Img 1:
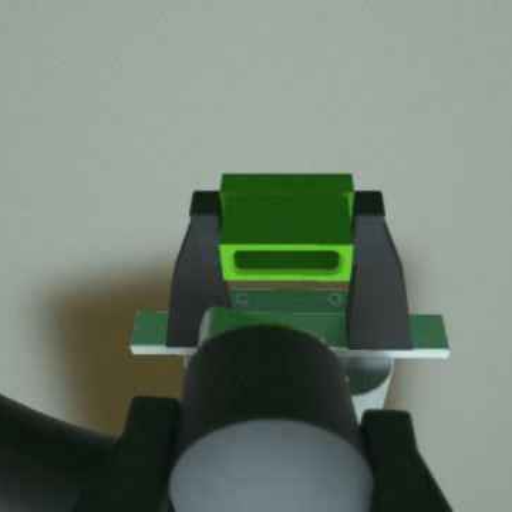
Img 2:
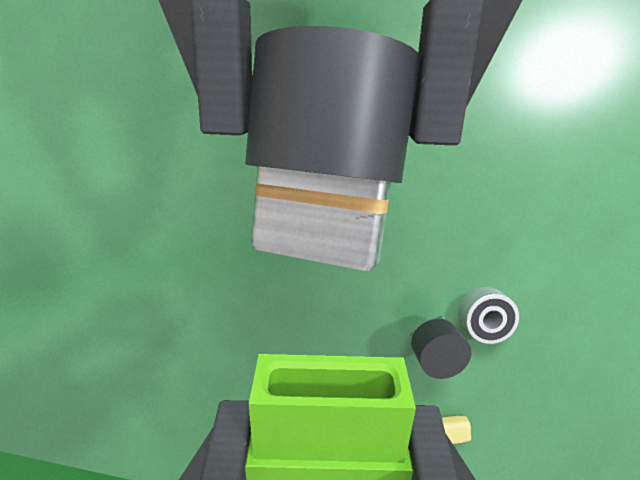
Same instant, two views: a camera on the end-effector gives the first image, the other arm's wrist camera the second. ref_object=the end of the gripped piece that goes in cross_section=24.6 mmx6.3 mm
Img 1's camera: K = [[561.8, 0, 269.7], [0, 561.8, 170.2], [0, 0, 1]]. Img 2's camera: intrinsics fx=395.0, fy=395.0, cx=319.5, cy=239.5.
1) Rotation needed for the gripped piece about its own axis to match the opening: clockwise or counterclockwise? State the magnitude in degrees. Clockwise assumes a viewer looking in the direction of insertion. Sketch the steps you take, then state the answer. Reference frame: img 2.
Across its leading end, its midline runs from (257, 246) to (373, 268)
Matched to the opening, that would run from (250, 250) to (374, 264)
So it's rolled about 21° clockwise
Answer: Counterclockwise, 21 deg
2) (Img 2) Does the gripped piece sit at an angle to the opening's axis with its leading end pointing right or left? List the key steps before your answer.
Leading end at (312, 257)
30 mm back along its center line: (332, 91)
If it were straight, that would be at (315, 87)
The difference has a component of 15.5 px right
At about 6.08 px/mm, that's 15.5 / 6.08 = 2.5 mm
Its back end leans asin(2.5 / 30) = 5° that way, so its leading end points left
Answer: Left
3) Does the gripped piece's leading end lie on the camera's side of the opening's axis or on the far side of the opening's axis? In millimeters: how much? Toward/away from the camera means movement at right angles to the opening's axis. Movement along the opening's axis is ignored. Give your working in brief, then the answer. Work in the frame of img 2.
Img 2: leading end at (312, 257), opening at (331, 379)
Img 1: leading end at (262, 331), opening at (286, 263)
Let g be the gap along the axis, d the offset away from img 2's camera, and s the offset to the right in img 2
s ≈ -4.5 mm
In img 2 it looks 21.4 mm out along the axis: 0.68 g + 0.74 d + 0.03 s = 21.4
In img 1 it looks 13.5 mm out along the axis: 0.76 g - 0.65 d = 13.5
Solving: g = 23.9 mm, d = 7.2 mm
Answer: Far side, 7.2 mm
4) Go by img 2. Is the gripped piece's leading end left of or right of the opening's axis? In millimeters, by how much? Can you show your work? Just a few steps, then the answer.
Leading end at (312, 257), opening at (331, 379)
Gap along the axis ≈ 24.0 mm
Pushed straight in, it lands at (311, 352)
Its miss has a component of 21.6 px left
Scale that way ≈ 4.79 px/mm
Offset = 21.6 / 4.79 = 4.5 mm
Answer: Left, 4.5 mm
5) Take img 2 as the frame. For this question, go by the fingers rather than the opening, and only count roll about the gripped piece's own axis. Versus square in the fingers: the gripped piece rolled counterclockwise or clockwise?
Clockwise
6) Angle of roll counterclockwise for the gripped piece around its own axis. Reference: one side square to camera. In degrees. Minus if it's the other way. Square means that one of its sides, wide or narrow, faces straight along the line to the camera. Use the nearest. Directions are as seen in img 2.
-20
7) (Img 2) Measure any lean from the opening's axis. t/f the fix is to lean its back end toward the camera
true
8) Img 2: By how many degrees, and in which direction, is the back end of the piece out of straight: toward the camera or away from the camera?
19°, away from the camera
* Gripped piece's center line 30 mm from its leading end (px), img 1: (270, 455)
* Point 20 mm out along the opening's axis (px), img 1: (285, 335)
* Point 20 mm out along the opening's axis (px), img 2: (336, 298)
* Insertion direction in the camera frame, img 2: [-0.02, 0.88, 0.47]
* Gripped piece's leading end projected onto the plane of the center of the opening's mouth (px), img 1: (267, 242)
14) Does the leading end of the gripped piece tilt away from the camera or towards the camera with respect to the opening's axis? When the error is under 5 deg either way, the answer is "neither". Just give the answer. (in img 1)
Away
